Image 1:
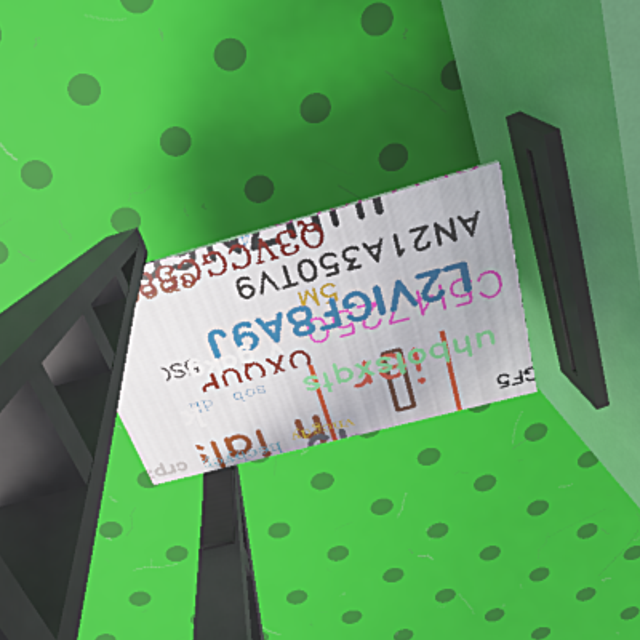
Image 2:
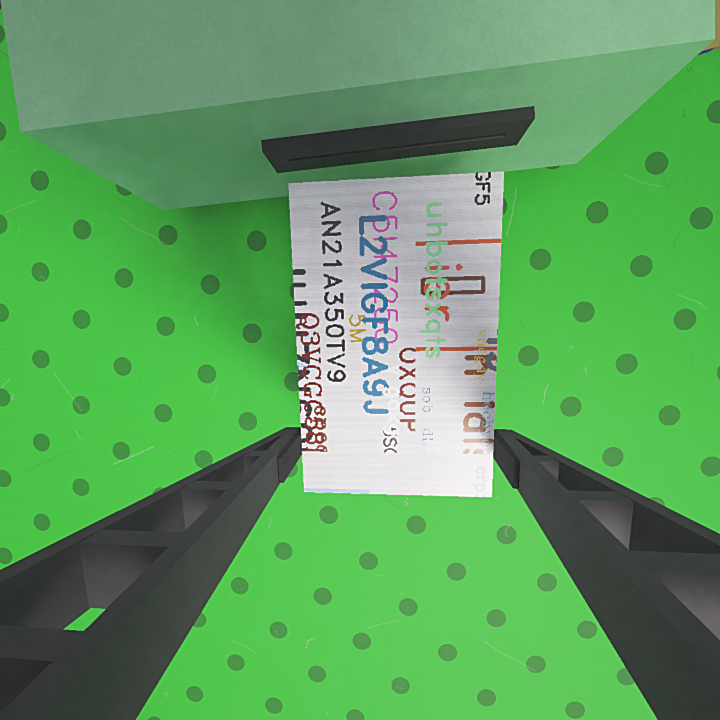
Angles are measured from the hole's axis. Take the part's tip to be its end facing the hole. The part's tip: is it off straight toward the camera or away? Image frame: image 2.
Toward, by 3.9°.
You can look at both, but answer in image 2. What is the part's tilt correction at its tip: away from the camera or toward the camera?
The tip needs 3.9° away from the camera.
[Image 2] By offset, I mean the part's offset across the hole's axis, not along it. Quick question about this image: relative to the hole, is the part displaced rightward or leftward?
It's displaced leftward.
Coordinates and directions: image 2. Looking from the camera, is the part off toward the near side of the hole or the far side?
Near side
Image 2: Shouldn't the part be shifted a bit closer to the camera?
No
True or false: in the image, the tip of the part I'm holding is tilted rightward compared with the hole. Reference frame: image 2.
True
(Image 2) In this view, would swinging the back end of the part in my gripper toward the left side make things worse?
Yes
